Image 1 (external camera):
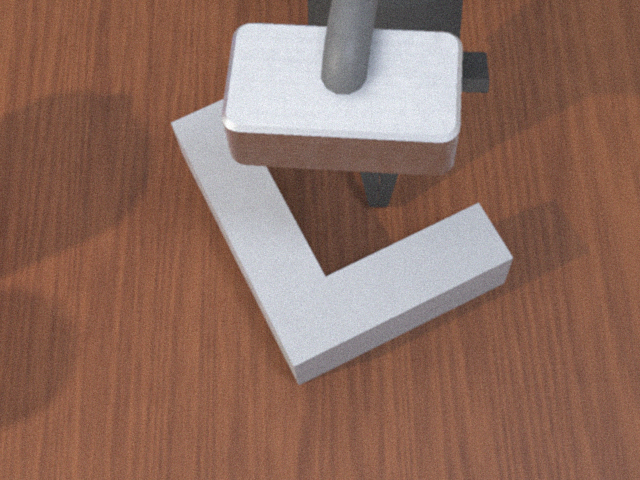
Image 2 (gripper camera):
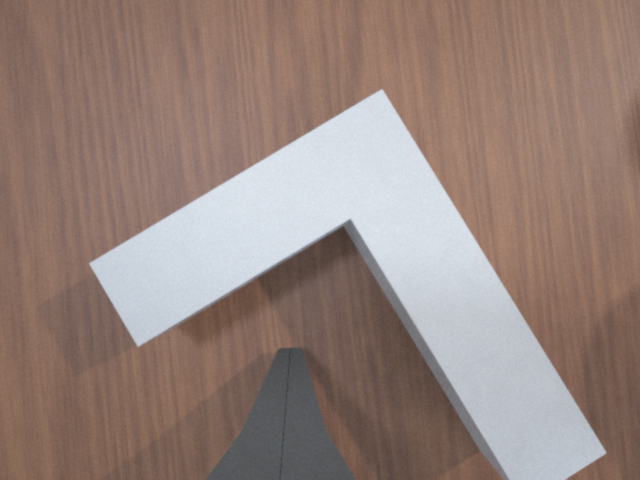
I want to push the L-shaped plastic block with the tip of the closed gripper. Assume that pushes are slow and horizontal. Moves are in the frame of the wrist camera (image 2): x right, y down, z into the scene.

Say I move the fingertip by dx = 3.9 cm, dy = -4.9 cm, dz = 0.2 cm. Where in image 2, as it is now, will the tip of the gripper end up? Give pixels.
[398, 214]

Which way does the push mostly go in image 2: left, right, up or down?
up

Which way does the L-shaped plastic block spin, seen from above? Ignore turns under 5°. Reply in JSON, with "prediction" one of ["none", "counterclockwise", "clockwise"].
{"prediction": "none"}

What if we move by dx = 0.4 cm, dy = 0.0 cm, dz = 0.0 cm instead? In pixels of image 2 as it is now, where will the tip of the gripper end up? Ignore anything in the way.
[301, 351]
